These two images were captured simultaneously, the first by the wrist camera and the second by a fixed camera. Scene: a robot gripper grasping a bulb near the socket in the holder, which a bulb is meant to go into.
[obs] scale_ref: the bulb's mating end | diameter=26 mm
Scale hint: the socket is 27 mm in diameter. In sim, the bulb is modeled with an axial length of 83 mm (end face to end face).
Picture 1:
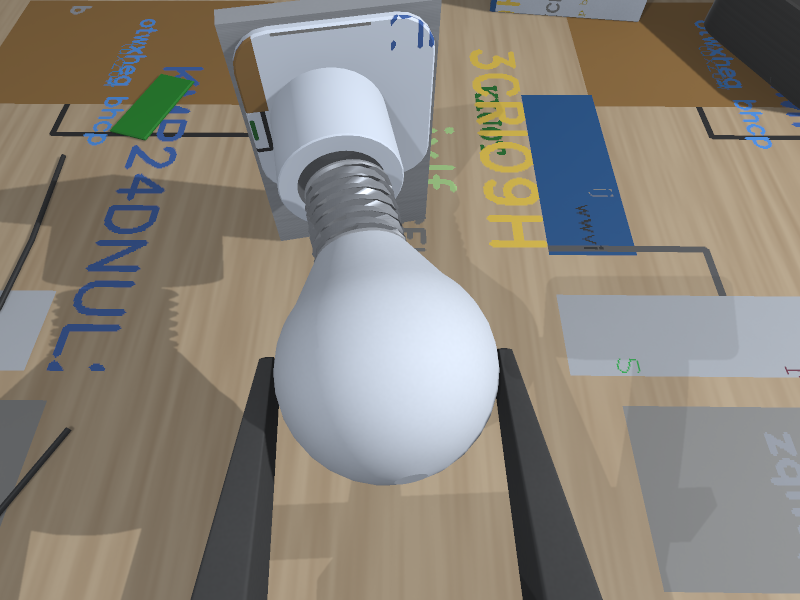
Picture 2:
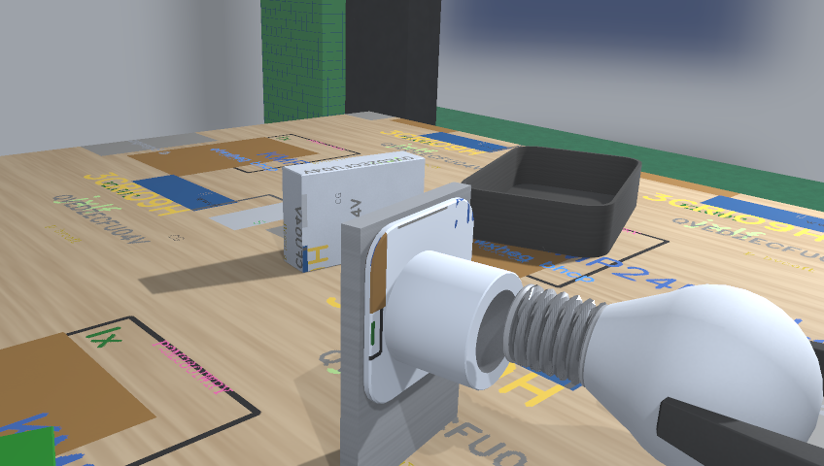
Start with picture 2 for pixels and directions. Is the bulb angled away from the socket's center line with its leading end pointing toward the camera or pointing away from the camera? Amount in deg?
toward, 1°
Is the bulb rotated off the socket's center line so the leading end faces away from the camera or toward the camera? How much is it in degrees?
toward, 1°
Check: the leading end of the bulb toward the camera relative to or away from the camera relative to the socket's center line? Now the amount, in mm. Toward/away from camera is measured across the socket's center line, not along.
toward, 1.4 mm
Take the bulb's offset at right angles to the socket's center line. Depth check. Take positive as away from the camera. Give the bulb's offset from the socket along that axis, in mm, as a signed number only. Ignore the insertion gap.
-1.4
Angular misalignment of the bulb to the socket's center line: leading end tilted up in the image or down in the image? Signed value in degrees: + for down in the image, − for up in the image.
0
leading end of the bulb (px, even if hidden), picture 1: [347, 190]
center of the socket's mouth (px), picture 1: [342, 185]
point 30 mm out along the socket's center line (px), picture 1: [357, 264]
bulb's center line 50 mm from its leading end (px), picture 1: [380, 341]
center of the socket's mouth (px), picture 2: [497, 331]
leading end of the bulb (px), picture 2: [519, 322]
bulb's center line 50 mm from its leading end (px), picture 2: [685, 372]
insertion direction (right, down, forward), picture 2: [-0.82, -0.21, 0.53]
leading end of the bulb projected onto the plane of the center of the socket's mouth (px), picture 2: [499, 316]
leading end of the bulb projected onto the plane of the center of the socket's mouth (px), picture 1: [343, 173]
